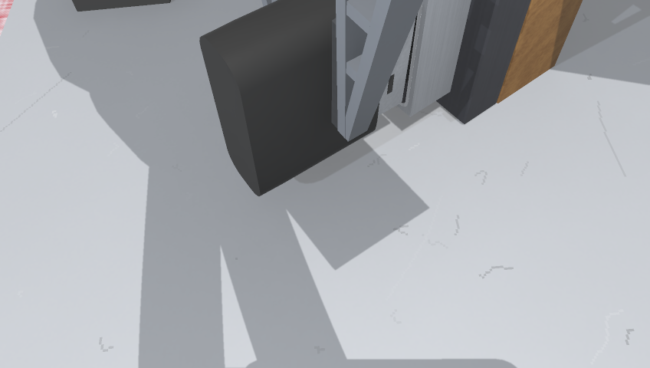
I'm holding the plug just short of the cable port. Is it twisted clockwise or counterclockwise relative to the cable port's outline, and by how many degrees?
Clockwise, 2 degrees.

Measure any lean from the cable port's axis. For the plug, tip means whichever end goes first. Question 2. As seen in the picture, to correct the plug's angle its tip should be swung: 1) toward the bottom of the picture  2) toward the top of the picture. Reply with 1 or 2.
2

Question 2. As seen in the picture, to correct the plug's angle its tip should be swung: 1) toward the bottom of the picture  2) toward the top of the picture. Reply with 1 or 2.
2
